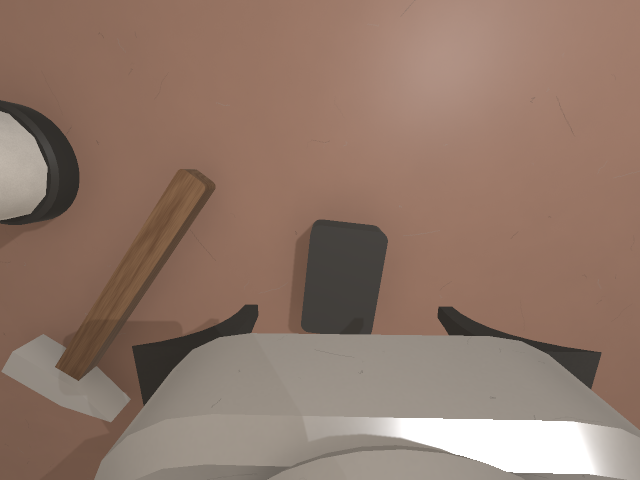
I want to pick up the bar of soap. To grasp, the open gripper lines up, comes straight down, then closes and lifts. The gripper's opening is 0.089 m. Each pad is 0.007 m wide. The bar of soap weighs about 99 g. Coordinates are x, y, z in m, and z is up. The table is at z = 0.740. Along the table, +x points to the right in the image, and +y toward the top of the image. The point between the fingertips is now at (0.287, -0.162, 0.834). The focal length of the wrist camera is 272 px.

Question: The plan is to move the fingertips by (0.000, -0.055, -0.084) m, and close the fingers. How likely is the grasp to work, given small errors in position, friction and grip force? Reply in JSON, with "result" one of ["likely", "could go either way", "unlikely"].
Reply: {"result": "could go either way"}
